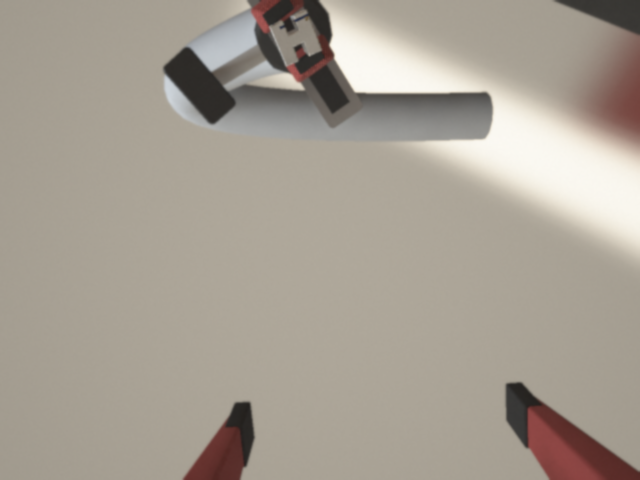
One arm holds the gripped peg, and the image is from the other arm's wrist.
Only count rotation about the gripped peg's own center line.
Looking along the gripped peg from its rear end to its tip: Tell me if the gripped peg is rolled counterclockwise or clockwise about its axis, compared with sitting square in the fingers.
counterclockwise

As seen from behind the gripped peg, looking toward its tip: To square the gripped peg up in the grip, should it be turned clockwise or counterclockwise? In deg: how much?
clockwise, 11°

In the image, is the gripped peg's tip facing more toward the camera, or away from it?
toward

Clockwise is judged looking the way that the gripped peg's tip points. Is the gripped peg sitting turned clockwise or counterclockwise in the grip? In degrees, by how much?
counterclockwise, 11°

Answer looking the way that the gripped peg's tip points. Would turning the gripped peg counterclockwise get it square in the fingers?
no
